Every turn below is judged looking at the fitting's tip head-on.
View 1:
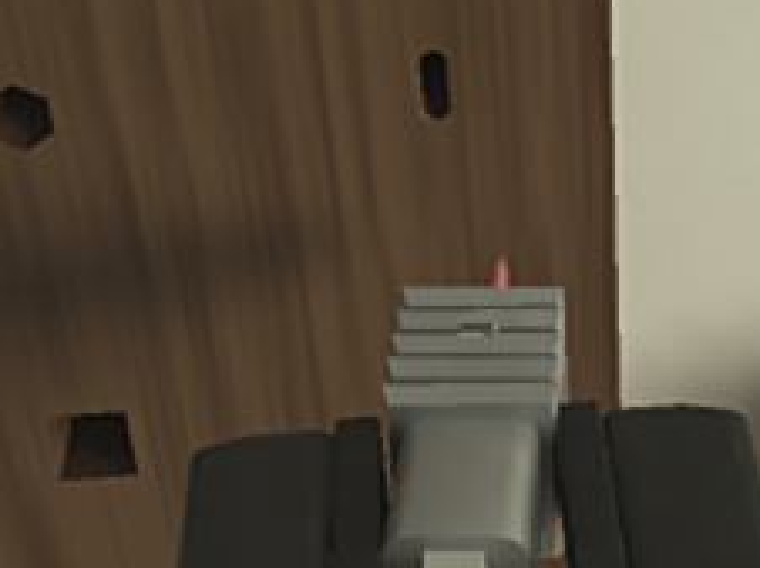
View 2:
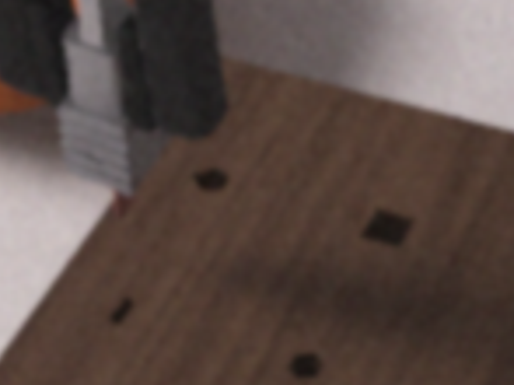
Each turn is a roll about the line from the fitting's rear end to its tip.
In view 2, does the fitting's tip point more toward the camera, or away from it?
Away

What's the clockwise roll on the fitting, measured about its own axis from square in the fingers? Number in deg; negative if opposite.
0
